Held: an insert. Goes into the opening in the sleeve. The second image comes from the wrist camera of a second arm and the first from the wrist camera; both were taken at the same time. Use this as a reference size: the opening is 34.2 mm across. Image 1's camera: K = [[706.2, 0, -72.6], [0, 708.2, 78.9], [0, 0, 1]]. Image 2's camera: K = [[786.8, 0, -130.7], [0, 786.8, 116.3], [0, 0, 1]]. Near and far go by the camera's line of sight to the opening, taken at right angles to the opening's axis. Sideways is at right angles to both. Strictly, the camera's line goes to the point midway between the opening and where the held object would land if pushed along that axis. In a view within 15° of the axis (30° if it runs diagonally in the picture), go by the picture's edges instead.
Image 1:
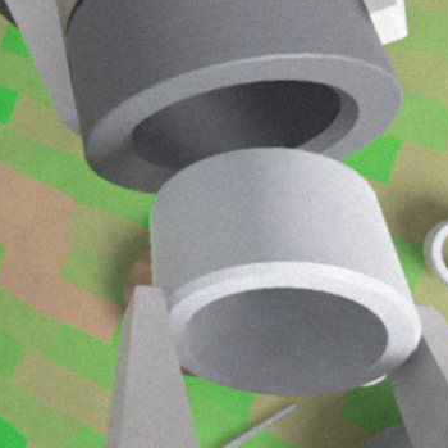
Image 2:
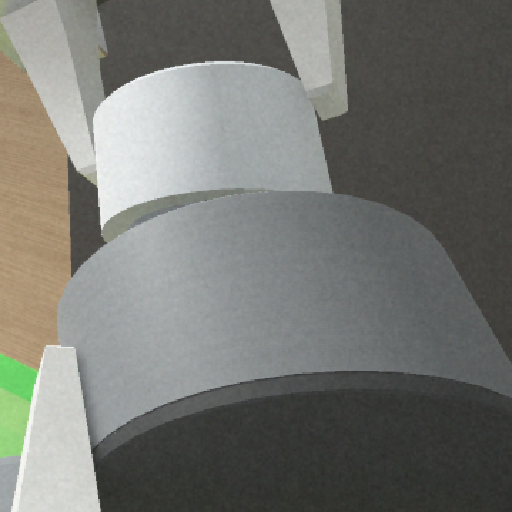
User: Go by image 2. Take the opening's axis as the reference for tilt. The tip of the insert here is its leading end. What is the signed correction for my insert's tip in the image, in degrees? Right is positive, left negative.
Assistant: 9°
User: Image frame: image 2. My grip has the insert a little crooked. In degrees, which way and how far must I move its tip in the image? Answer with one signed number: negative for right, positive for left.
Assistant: -9°
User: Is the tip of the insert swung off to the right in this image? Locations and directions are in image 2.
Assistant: No.
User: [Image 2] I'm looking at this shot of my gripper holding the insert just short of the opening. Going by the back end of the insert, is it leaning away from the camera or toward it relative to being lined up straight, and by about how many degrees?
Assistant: Toward the camera, 19°
